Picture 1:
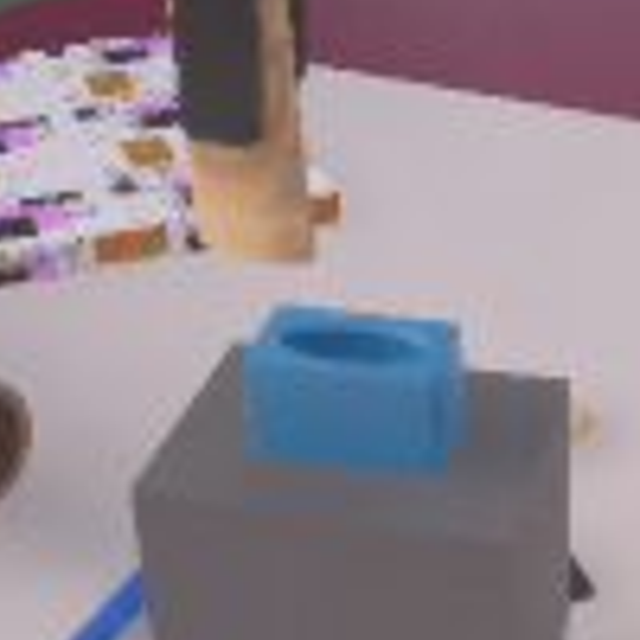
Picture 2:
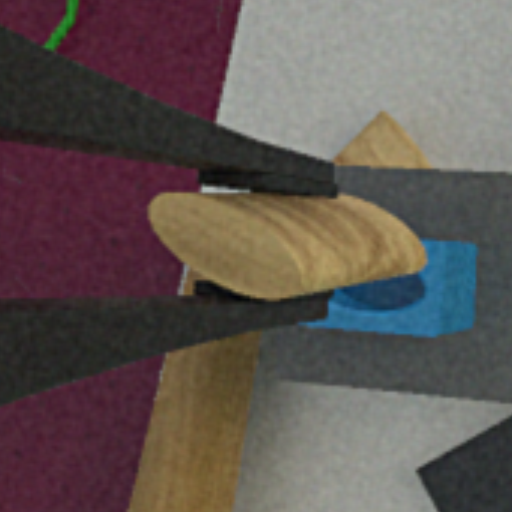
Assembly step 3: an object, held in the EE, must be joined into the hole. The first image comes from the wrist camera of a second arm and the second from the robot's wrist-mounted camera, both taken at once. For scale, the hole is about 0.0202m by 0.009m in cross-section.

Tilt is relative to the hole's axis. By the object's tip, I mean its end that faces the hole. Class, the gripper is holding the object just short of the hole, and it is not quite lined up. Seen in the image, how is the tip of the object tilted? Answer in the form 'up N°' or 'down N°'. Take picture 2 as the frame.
up 2.8°
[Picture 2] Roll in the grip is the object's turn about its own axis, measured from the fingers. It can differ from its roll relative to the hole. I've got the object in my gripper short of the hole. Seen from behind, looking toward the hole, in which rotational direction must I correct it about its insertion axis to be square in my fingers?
Counter-clockwise
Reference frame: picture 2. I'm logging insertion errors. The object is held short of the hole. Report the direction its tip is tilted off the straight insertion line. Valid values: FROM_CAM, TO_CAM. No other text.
FROM_CAM
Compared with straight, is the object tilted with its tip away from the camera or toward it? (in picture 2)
It's tilted with its tip away from the camera.
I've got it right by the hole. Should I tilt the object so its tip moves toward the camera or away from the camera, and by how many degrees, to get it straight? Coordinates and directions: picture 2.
Tip toward the camera, 3.9°
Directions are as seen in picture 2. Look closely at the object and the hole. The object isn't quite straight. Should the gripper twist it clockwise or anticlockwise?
anticlockwise
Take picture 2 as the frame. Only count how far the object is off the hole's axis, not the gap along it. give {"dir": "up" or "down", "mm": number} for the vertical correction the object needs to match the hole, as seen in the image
{"dir": "down", "mm": 7.9}
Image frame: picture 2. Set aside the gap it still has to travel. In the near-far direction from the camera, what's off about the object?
It's too near the camera.
